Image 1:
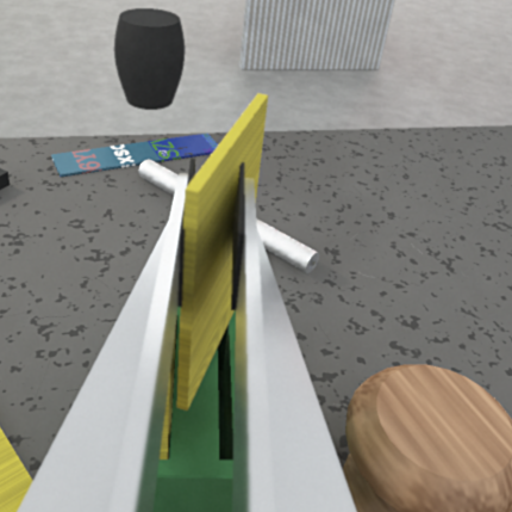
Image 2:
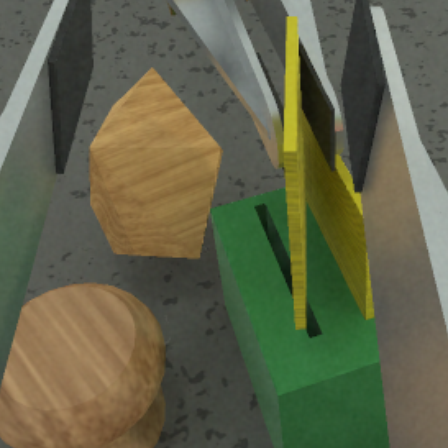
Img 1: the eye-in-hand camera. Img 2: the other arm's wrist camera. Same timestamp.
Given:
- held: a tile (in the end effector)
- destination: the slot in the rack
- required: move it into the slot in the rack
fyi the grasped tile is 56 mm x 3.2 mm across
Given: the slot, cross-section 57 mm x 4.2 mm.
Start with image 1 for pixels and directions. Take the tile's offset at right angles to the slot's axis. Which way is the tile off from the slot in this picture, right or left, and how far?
Left, 4.2 mm
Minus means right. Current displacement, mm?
4.2 mm
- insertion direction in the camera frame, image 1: [-0.09, 0.81, 0.58]
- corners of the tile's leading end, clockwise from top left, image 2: (296, 188), (305, 188), (306, 329), (295, 329)
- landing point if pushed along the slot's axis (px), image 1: (212, 365)
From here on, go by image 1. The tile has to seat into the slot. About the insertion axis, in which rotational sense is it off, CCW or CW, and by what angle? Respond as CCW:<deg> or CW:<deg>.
CW:20
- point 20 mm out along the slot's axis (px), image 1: (229, 335)
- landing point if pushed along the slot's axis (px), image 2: (302, 275)
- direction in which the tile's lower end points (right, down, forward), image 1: [-0.09, 0.81, 0.58]
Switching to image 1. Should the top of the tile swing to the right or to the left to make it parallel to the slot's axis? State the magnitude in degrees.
0°
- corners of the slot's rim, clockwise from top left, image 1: (217, 316), (228, 316), (234, 460), (219, 460)
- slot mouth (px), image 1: (224, 379)
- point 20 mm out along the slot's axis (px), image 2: (282, 225)
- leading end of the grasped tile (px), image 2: (300, 253)
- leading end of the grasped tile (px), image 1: (215, 340)
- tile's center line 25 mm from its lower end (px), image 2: (297, 199)
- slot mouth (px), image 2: (285, 265)
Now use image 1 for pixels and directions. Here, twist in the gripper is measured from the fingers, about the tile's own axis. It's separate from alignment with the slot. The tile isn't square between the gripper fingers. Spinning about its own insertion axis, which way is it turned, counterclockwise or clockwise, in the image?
clockwise
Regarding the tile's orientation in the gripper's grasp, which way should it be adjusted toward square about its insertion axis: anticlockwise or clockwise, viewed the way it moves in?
Anticlockwise
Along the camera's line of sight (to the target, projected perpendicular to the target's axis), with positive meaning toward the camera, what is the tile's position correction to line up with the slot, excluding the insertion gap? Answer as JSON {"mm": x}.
{"mm": 5.5}
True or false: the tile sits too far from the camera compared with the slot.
True
